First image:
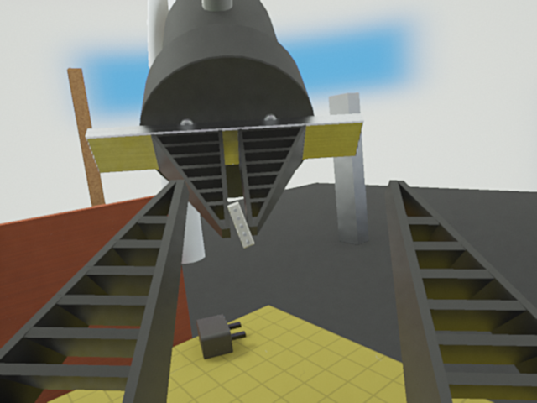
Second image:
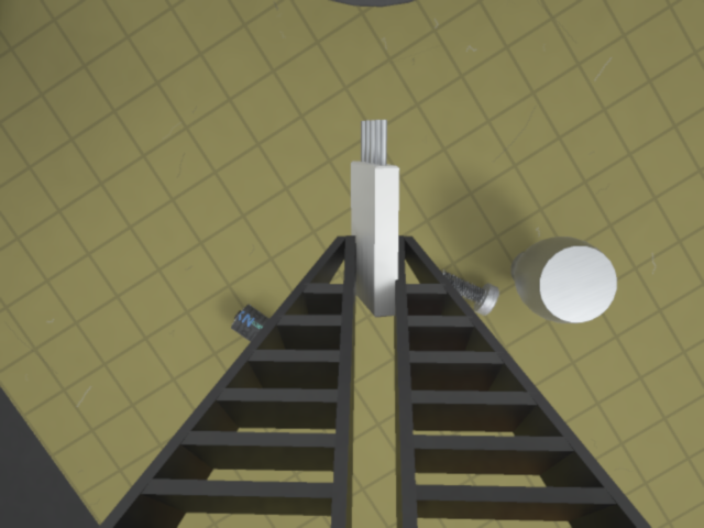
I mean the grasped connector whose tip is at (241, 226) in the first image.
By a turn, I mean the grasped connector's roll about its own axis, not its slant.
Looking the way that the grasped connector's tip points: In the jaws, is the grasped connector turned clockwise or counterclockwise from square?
clockwise
